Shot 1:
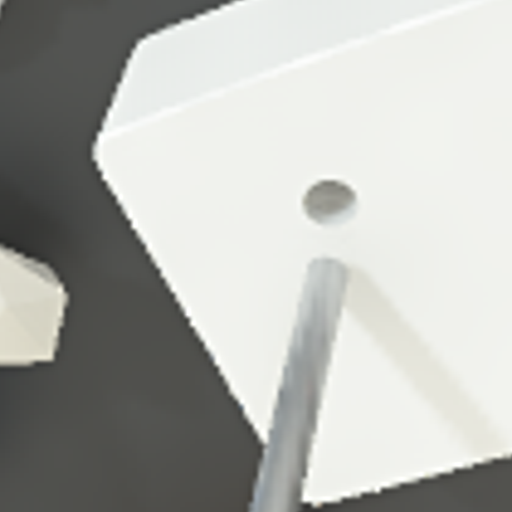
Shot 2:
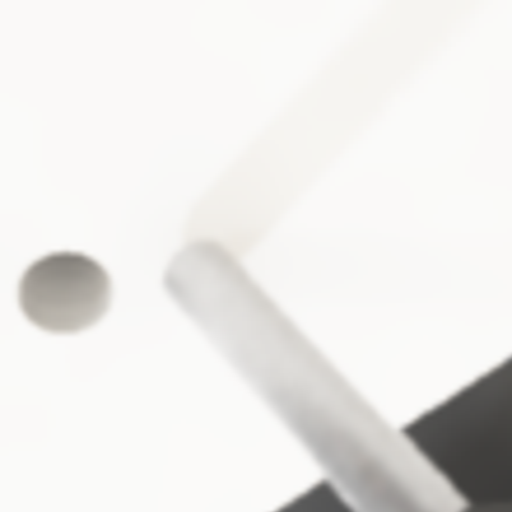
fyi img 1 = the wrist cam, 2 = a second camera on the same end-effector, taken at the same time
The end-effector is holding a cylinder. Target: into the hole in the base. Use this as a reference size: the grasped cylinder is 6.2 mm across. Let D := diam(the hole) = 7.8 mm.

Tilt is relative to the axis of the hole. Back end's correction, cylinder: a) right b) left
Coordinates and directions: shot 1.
a
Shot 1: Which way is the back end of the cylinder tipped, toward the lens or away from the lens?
Away from the lens
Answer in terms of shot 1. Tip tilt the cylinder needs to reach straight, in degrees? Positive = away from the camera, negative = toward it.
+19°
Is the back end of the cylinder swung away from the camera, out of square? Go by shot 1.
Yes
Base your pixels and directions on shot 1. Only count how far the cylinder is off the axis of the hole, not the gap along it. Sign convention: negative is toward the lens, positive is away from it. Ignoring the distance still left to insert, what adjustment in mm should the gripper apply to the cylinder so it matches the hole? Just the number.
-10.2
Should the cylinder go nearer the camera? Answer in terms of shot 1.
Yes
